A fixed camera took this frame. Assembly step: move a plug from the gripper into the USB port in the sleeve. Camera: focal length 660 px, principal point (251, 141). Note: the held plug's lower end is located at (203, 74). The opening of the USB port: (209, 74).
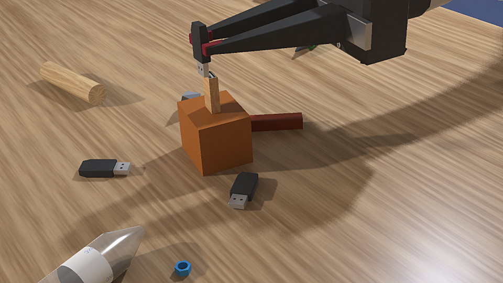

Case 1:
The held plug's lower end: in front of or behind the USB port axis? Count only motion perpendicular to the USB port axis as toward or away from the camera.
In front

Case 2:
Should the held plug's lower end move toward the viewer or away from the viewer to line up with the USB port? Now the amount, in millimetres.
Away, 14.3 mm

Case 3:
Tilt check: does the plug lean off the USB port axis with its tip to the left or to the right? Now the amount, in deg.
0 degrees

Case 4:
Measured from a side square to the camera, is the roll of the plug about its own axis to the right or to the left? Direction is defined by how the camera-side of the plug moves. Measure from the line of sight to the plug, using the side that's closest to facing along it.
Right

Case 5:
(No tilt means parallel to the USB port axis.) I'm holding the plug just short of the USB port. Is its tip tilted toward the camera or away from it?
Toward the camera.

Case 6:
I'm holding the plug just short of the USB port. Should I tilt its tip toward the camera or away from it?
Away from the camera.

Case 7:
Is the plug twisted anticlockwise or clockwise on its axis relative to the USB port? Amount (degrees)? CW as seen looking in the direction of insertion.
Can't tell exactly from this view: probably between 11 degrees clockwise and 19 degrees anticlockwise. I'd look again from closer, or from another side.
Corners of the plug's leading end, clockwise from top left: (197, 73), (203, 71), (209, 76), (204, 77)
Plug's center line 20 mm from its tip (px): (201, 49)
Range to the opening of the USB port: 52.4 cm
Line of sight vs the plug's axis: 69 degrees
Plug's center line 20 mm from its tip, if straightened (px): (201, 50)
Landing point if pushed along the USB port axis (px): (204, 83)
